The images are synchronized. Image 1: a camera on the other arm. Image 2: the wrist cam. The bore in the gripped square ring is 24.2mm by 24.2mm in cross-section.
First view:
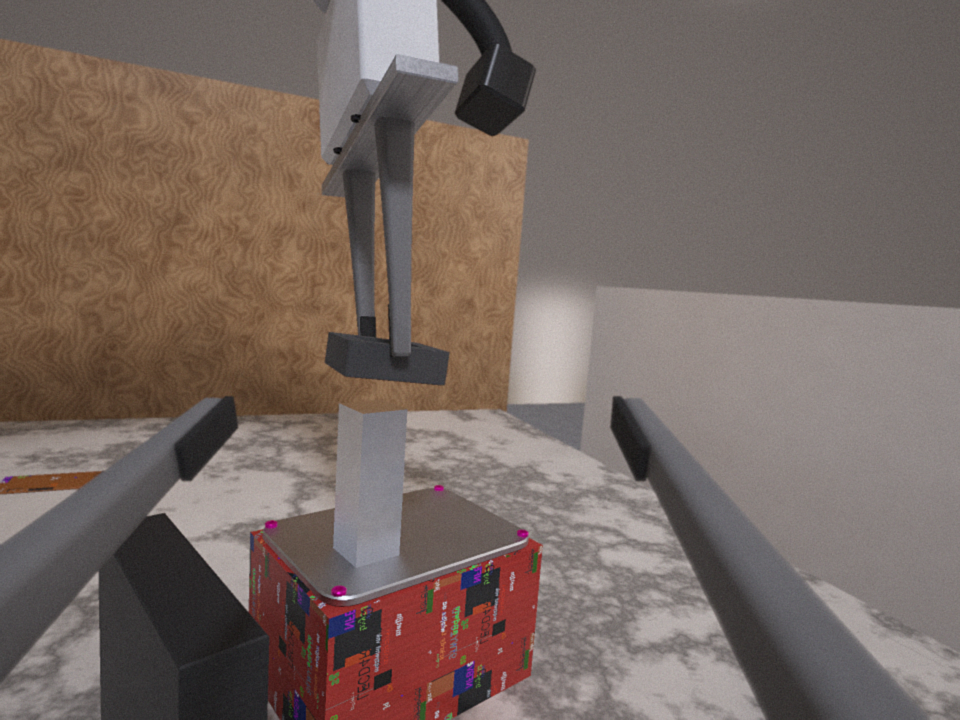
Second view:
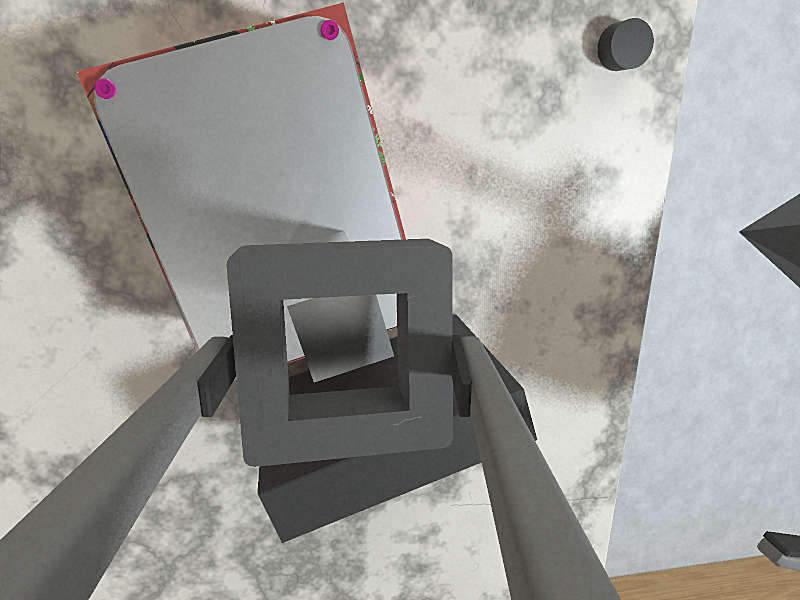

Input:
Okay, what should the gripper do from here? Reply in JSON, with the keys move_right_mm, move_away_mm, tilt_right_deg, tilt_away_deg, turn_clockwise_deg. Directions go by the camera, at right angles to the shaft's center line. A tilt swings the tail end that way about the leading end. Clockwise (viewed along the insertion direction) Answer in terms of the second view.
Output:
{"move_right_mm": 0.3, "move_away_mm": 3.9, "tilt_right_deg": 0, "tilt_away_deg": 6, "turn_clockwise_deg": -15}
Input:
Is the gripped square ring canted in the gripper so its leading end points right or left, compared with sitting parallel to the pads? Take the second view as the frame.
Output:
Left
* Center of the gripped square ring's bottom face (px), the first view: (382, 374)
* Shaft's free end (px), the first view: (373, 406)
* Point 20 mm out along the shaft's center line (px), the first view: (375, 359)
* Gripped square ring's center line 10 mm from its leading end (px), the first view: (385, 350)
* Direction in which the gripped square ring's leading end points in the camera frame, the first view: [-0.15, 0.99, 0.06]
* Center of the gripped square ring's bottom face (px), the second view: (342, 338)
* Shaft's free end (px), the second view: (342, 332)
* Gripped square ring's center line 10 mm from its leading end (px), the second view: (345, 351)
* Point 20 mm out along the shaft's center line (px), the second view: (351, 365)
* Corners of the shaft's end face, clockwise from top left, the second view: (286, 306), (371, 279), (394, 356), (314, 382)
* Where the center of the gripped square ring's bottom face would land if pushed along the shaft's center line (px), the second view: (336, 317)
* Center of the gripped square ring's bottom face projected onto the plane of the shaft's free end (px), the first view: (381, 405)
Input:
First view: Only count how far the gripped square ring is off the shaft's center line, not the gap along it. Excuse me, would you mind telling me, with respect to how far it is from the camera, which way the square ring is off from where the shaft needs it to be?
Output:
Too far from the camera
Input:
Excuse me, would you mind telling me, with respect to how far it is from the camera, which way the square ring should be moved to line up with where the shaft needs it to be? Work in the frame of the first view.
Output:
Nearer the camera
